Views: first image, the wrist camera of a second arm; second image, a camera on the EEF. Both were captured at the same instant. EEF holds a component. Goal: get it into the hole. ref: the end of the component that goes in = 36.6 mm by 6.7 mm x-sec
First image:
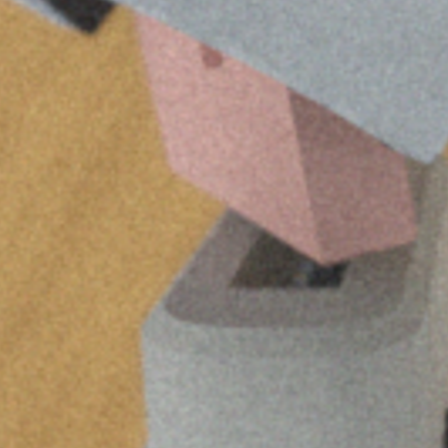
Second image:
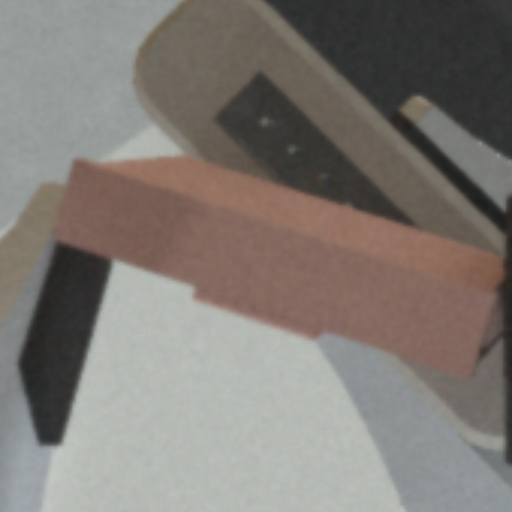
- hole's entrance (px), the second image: (360, 218)
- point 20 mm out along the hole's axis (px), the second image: (325, 202)
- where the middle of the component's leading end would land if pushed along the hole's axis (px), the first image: (279, 217)

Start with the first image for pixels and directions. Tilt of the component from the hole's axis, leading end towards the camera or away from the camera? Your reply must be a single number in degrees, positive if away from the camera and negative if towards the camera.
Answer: 1
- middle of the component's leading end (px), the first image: (279, 202)
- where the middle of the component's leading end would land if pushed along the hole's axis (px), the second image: (342, 239)
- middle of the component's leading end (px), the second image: (340, 239)

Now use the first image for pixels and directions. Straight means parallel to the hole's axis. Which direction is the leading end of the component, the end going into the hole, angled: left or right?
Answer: right

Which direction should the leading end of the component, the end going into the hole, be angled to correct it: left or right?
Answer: left
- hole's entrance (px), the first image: (317, 217)

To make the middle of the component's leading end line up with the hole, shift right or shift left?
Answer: right

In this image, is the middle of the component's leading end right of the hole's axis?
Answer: no

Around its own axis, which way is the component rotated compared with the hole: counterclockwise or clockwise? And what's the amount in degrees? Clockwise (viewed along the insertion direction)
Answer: counterclockwise, 27 deg

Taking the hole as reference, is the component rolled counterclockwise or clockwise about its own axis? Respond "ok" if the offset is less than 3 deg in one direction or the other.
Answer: counterclockwise
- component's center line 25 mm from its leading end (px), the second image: (269, 264)
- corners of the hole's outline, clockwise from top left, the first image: (301, 163), (385, 164), (339, 289), (226, 288)

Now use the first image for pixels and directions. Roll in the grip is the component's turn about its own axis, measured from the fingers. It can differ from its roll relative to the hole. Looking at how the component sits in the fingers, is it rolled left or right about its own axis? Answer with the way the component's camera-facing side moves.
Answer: left
